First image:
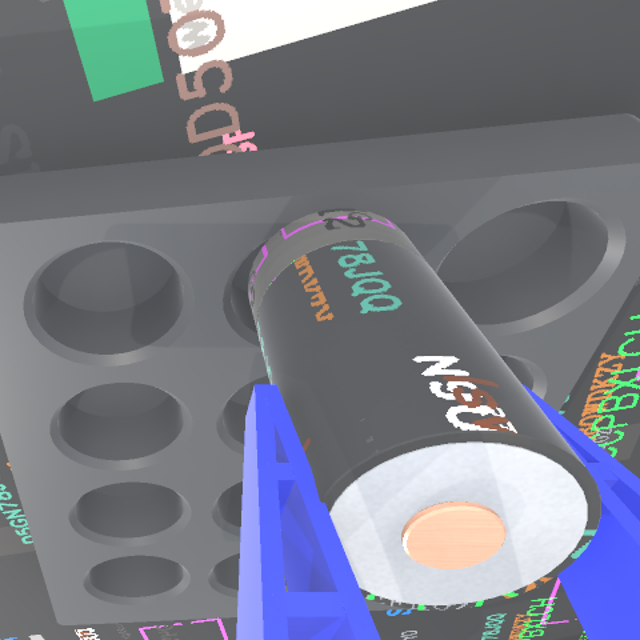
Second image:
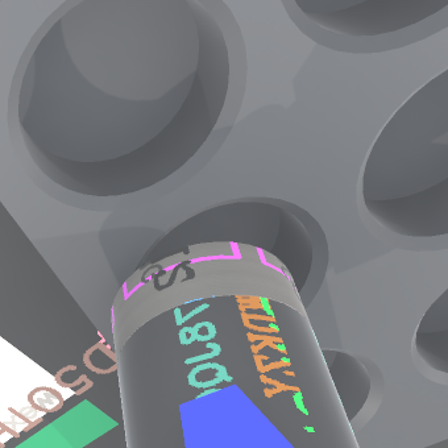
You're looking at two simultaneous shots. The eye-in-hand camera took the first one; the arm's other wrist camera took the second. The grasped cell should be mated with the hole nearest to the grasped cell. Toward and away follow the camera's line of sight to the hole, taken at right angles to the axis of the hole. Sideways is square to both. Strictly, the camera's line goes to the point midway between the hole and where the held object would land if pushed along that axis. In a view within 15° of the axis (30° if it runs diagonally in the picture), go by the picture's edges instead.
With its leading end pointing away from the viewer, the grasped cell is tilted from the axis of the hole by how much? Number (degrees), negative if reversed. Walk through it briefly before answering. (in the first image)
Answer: Leading end at (330, 281)
50 mm back along its center line: (418, 464)
If it were straight, that would be at (437, 503)
The difference has a component of 36.2 px toward the viewer
At about 3.68 px/mm, that's 36.2 / 3.68 = 9.8 mm
Its tail end leans asin(9.8 / 50) = 11° that way, so its leading end points away from the viewer
Answer: 11
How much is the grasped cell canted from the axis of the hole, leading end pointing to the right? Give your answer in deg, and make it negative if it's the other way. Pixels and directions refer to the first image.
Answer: 0
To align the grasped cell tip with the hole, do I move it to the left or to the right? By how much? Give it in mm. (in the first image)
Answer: 4.2 mm left
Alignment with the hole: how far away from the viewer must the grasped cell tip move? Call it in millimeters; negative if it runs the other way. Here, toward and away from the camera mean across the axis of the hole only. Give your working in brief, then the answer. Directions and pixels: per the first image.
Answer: The first image: leading end at (330, 281), hole at (311, 291)
The second image: leading end at (198, 306), hole at (225, 285)
Let g be the gap along the axis, d the offset away from the first image's camera, and s the offset to the right in the first image
s ≈ 4.2 mm
In the first image it looks -0.5 mm out along the axis: 0.71 g + 0.7 d - 0.01 s = -0.5
In the second image it looks 1.0 mm out along the axis: 0.65 g - 0.29 d - 0.7 s = 1.0
Solving: g = 4.0 mm, d = -4.7 mm
Answer: 4.7
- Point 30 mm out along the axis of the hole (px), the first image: (359, 401)
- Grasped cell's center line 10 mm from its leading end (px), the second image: (208, 345)
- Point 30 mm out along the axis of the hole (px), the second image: (291, 389)
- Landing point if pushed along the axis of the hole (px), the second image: (192, 294)
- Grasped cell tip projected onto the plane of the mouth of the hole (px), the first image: (324, 269)
